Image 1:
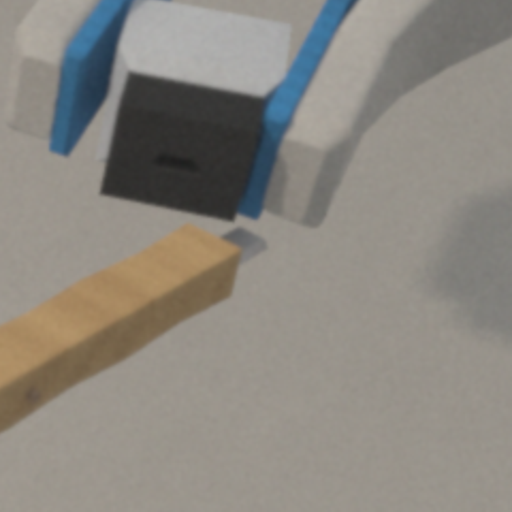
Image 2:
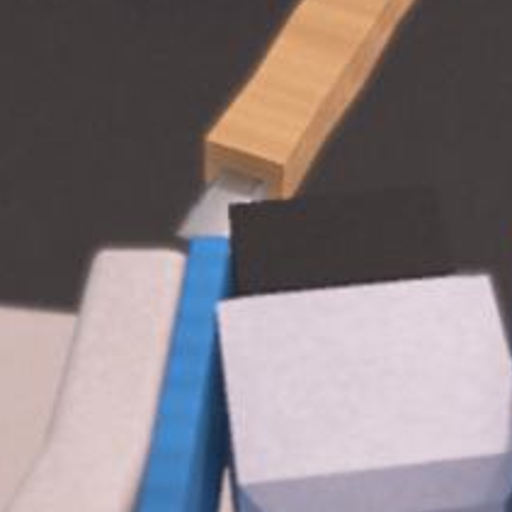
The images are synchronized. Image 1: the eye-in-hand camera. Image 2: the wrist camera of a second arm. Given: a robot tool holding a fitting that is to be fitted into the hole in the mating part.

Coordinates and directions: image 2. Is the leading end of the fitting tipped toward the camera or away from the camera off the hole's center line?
Toward
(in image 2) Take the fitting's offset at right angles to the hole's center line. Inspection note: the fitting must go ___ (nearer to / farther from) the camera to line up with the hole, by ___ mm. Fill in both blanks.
Nearer to, 2.5 mm
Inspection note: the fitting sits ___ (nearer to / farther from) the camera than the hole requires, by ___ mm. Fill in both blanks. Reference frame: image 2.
Farther from, 2.5 mm
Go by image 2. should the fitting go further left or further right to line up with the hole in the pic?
further right
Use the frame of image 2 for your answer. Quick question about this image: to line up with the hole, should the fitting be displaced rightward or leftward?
It should be displaced rightward.
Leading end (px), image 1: (251, 235)
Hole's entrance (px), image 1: (177, 164)
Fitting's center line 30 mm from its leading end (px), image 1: (39, 355)
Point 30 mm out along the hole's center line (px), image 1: (138, 340)
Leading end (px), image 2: (202, 240)
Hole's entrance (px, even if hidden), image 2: (331, 247)
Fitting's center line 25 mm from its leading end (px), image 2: (346, 21)
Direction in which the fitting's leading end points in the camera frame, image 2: [-0.33, 0.64, -0.69]
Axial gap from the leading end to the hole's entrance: 4.7 mm
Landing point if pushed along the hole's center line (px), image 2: (208, 292)
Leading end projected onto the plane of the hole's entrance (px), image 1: (254, 211)
